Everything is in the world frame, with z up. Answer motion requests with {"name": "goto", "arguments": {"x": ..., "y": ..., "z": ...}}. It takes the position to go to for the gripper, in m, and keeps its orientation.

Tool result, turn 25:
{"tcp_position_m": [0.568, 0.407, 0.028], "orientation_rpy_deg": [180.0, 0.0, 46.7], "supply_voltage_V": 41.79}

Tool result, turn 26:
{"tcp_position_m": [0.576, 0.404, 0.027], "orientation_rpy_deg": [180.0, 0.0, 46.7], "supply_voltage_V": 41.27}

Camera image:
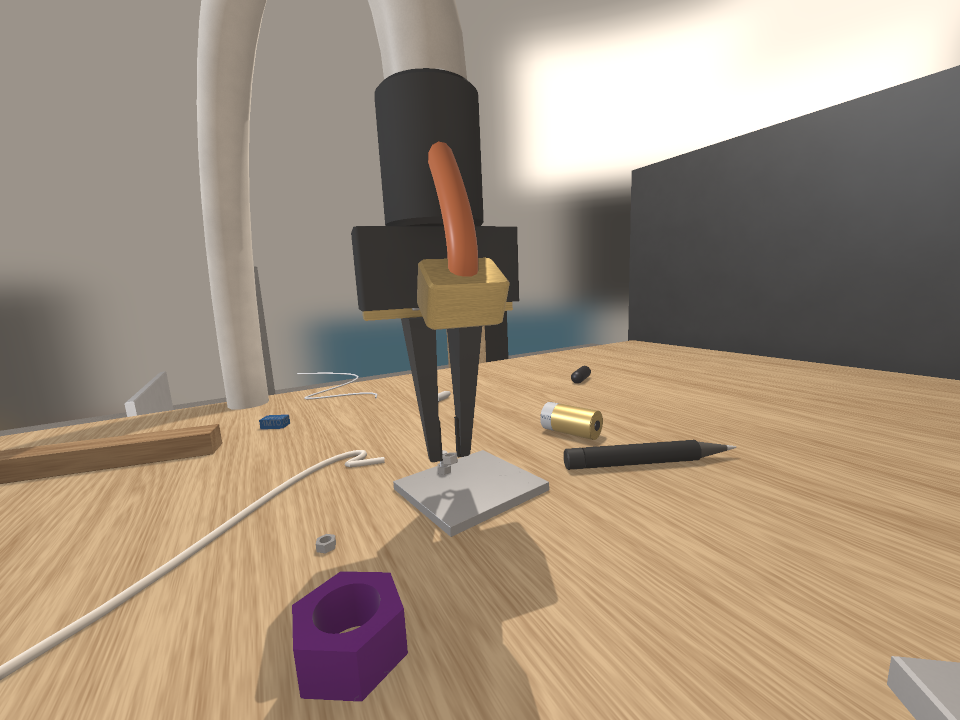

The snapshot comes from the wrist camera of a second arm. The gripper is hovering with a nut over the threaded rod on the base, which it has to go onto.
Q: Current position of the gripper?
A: [0.576, 0.404, 0.027]

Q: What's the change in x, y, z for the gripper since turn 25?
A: [0.008, -0.003, -0.001]
